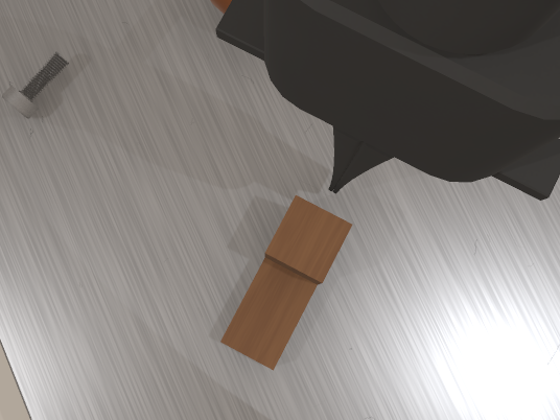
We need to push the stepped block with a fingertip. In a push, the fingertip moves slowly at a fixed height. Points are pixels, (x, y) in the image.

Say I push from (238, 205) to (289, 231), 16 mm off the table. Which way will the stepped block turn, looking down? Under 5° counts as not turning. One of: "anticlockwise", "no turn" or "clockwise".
clockwise
